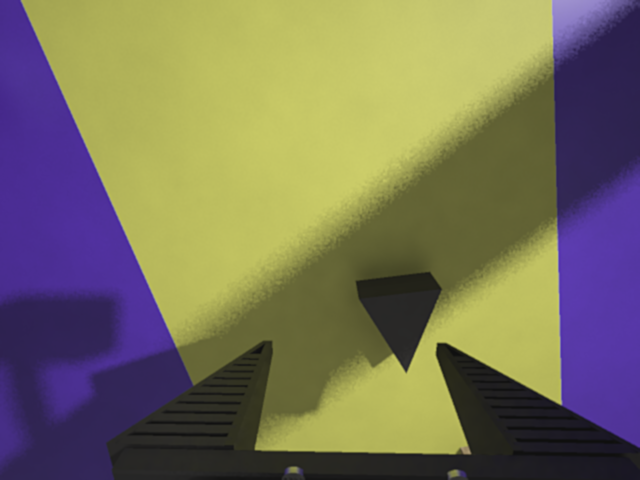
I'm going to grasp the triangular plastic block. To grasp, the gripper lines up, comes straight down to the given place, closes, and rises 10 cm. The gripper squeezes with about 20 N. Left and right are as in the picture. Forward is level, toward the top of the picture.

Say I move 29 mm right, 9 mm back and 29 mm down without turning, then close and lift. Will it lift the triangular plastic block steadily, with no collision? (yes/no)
no

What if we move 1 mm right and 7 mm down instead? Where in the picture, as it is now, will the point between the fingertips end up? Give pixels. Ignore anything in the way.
(354, 336)

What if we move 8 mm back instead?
(353, 365)

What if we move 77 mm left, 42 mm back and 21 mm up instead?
(142, 478)
